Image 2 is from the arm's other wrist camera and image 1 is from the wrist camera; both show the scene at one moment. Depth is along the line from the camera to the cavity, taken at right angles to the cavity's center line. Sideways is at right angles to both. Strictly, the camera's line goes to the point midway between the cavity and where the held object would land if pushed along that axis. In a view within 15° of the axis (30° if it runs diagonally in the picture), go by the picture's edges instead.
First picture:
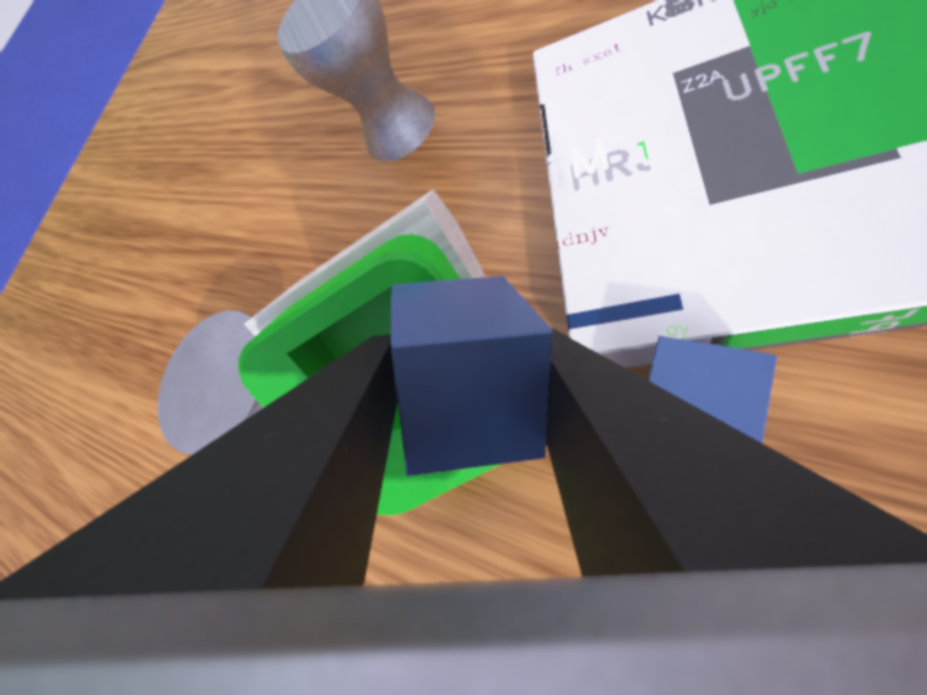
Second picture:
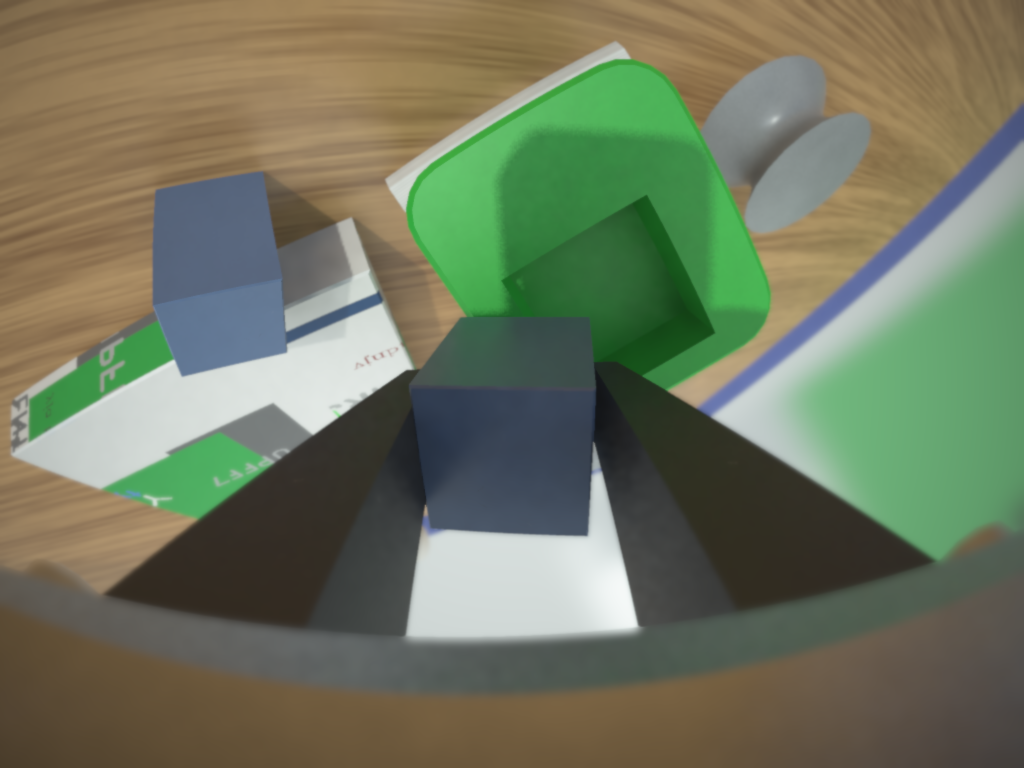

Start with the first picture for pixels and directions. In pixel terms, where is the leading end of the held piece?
(450,331)

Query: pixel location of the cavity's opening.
(380,371)

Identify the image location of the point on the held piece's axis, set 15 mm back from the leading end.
(461,364)

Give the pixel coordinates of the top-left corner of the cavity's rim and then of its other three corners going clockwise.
(286,353), (395,283), (470,388), (368,445)

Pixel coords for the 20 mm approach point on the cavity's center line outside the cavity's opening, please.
(362,423)

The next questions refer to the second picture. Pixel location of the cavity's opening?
(615,306)

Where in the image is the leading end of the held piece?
(526,376)

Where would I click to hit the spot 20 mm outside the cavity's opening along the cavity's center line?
(644,345)

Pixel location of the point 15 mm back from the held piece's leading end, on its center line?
(516,416)

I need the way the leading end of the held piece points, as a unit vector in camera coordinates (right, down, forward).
[0.12, -0.40, 0.91]

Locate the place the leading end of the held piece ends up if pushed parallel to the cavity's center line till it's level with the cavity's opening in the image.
(524,366)

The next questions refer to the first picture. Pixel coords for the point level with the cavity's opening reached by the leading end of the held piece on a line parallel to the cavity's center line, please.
(450,323)

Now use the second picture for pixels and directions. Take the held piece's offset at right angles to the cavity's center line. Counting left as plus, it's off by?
18.7 mm

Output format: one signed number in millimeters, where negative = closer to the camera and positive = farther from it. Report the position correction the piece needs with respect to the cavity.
-4.5

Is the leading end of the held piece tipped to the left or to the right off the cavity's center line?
right

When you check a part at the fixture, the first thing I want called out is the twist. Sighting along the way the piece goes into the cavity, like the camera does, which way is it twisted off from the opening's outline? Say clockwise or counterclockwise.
clockwise

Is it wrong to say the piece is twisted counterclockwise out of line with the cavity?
Yes

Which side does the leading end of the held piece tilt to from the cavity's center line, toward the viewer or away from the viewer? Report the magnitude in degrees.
3° away

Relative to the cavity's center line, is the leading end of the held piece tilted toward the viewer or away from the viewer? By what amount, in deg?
3° away
